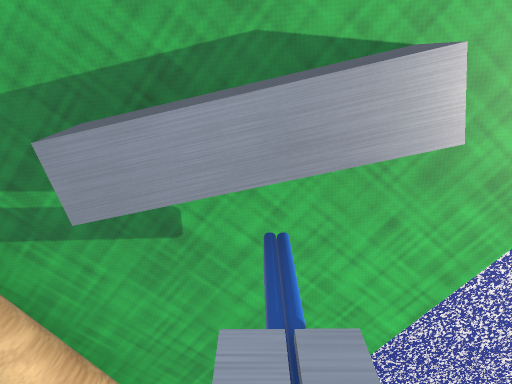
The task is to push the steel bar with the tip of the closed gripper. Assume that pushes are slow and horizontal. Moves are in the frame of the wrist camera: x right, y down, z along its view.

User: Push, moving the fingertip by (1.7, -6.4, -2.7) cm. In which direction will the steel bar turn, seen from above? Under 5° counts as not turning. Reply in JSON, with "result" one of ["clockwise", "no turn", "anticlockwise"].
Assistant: {"result": "anticlockwise"}

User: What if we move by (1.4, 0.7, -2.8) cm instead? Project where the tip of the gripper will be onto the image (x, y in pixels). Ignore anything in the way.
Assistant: (329, 288)
